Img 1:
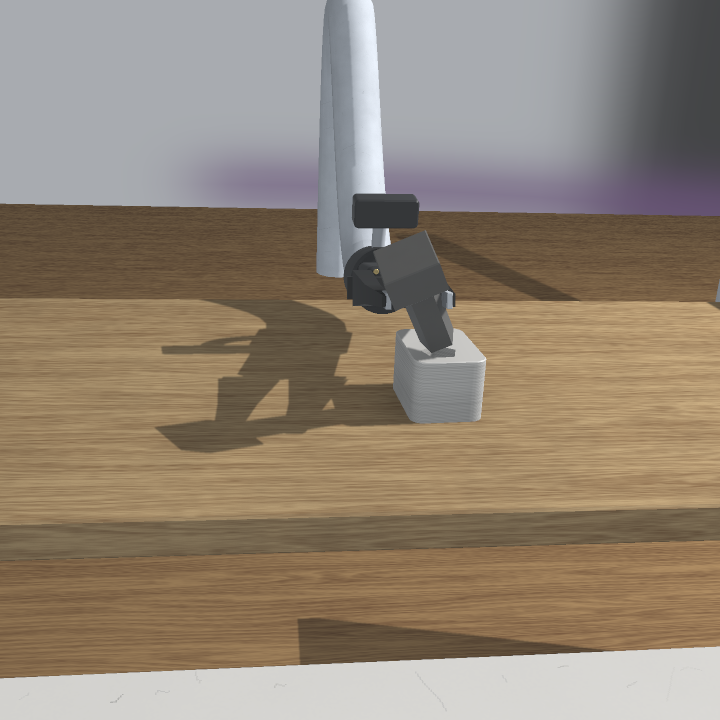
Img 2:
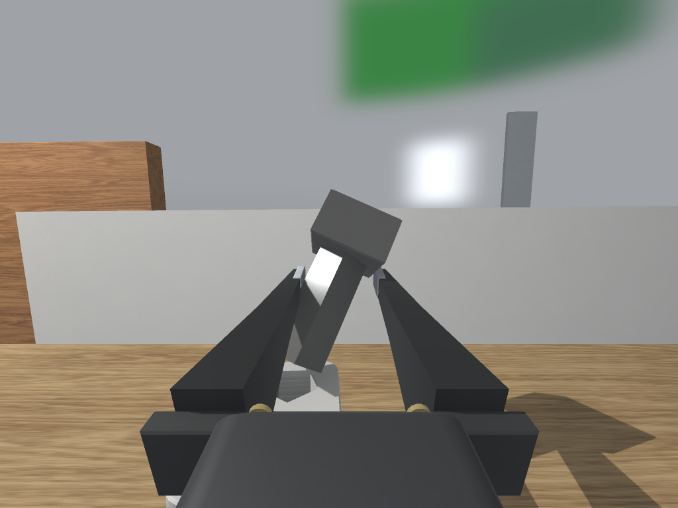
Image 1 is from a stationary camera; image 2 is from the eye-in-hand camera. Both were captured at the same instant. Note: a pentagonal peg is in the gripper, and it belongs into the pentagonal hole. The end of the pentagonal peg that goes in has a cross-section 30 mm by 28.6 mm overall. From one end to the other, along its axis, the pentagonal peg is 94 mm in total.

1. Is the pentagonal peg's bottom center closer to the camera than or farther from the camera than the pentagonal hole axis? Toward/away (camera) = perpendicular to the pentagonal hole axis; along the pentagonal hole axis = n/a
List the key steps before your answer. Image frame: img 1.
Img 1: bottom at (438, 338), pentagonal hole at (439, 351)
Img 2: bottom at (296, 360), pentagonal hole at (291, 383)
Let g be the gap along the axis, d the offset away from img 1's camera, and s the offset to the right in img 1
s ≈ -2.1 mm
In img 1 it looks 10.8 mm out along the axis: 0.94 g + 0.33 d = 10.8
In img 2 it looks 11.4 mm out along the axis: 0.85 g - 0.48 d + 0.22 s = 11.4
Solving: g = 12.4 mm, d = -2.7 mm
Final answer: closer
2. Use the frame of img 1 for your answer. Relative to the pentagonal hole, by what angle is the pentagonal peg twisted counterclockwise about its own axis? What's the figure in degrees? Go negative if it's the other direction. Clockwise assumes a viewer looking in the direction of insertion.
-3
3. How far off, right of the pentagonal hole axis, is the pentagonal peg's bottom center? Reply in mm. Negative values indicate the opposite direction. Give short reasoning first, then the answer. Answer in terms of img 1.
Bottom at (438, 338), pentagonal hole at (439, 351)
Gap along the axis ≈ 12.4 mm
Pushed straight in, it lands at (437, 352)
Its miss has a component of 2.5 px left
Scale that way ≈ 1.2 px/mm
Offset = 2.5 / 1.2 = 2.1 mm
Final answer: -2.1
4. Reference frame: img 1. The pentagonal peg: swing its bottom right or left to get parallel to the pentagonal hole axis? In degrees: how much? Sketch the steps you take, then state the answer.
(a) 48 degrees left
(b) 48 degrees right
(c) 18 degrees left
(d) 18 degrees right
Bottom at (438, 338)
50 mm back along its center line: (421, 296)
If it were straight, that would be at (442, 280)
The difference has a component of 19.5 px left
At about 1.25 px/mm, that's 19.5 / 1.25 = 15.6 mm
Its top leans asin(15.6 / 50) = 18° that way, so its bottom points right
Final answer: c
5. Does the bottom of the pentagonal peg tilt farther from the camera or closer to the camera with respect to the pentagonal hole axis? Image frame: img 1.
farther
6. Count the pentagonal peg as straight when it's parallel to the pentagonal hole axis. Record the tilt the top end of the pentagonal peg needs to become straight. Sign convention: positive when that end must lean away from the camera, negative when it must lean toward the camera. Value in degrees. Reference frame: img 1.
29°
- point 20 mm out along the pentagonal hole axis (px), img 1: (441, 329)
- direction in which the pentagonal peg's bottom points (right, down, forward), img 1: [0.33, 0.65, 0.69]
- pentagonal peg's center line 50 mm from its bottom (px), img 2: (333, 279)
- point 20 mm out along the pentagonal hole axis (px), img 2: (290, 349)
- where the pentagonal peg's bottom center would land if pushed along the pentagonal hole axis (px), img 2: (296, 381)
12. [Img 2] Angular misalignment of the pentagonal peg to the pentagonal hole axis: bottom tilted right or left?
left
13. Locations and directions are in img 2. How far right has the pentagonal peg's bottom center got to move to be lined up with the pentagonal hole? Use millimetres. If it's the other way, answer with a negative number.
-3.0
